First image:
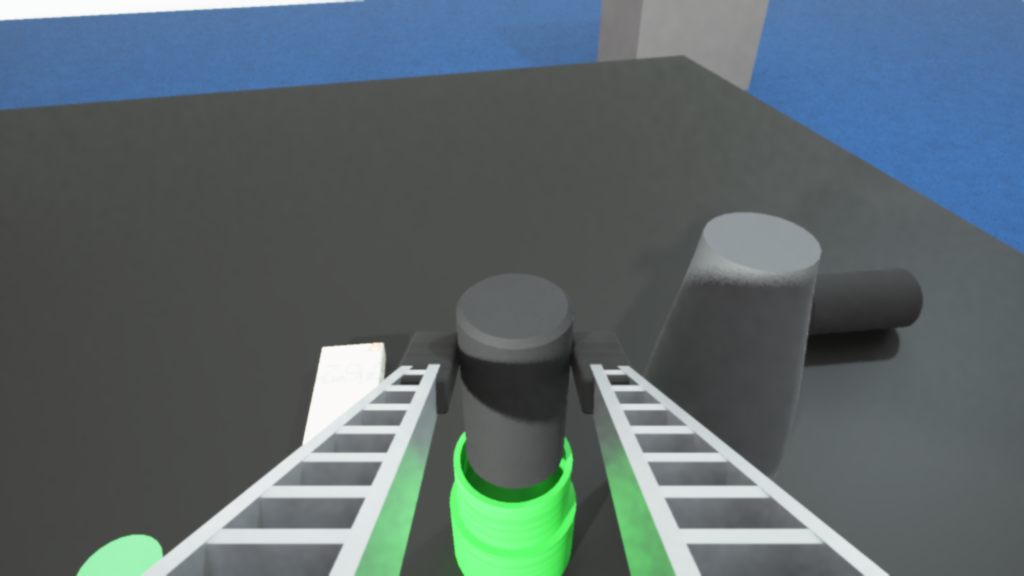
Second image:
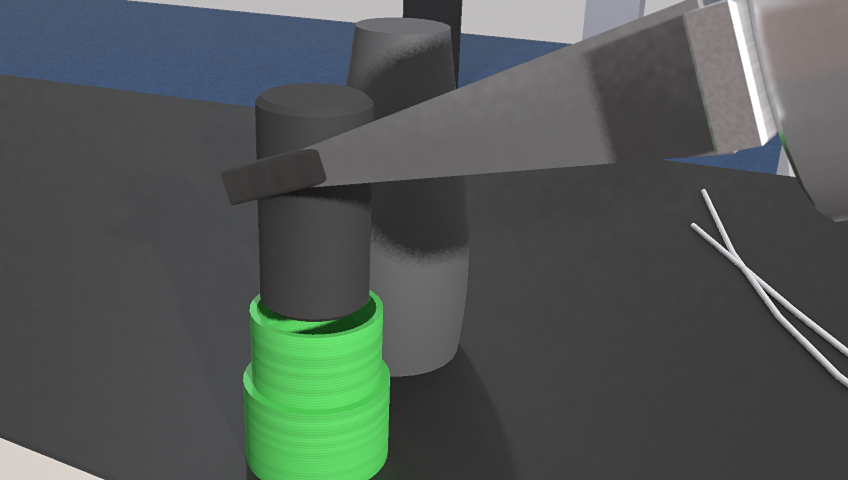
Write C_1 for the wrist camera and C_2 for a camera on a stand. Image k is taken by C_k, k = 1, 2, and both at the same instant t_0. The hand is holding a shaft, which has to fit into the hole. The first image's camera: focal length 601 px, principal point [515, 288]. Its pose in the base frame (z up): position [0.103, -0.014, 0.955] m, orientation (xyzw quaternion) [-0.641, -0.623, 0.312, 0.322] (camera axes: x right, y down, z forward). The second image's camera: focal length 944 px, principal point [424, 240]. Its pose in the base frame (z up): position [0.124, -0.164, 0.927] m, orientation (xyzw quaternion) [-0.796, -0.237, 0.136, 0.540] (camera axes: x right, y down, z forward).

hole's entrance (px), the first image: [513, 456]
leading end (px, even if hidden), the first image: [515, 450]
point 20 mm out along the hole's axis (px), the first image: [512, 401]
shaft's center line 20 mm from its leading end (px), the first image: [515, 395]
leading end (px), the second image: [315, 299]
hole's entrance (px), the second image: [316, 306]
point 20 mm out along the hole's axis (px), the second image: [316, 224]
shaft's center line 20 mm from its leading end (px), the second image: [314, 217]
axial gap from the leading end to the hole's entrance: 1.2 mm
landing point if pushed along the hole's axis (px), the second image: [315, 304]
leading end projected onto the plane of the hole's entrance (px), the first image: [515, 453]
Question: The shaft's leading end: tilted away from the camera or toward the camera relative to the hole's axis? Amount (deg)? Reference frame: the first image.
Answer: 0°
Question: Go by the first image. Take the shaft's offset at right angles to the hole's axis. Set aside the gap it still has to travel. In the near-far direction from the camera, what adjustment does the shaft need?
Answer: Move it nearer the camera.
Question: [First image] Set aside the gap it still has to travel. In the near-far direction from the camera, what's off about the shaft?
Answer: It's too far from the camera.
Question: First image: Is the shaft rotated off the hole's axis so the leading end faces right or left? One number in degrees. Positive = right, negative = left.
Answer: 0
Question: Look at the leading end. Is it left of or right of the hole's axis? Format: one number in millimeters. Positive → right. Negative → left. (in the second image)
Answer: -0.4
